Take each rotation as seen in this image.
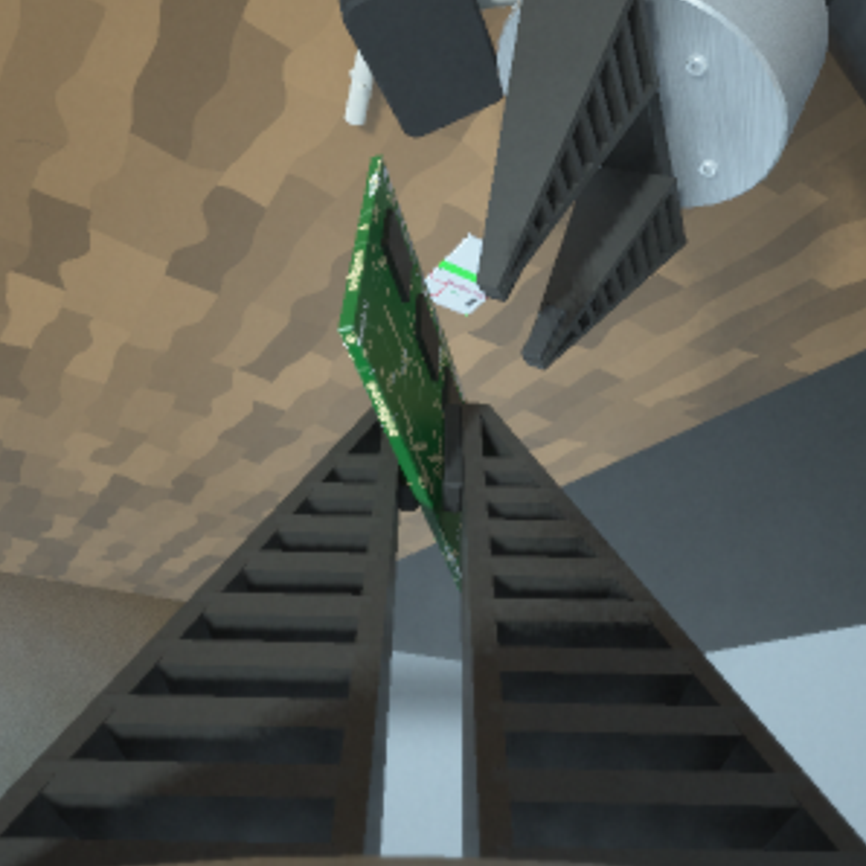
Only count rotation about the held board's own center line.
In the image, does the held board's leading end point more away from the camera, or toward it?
Away

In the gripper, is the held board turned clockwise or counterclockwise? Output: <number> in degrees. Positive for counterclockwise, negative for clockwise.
+17
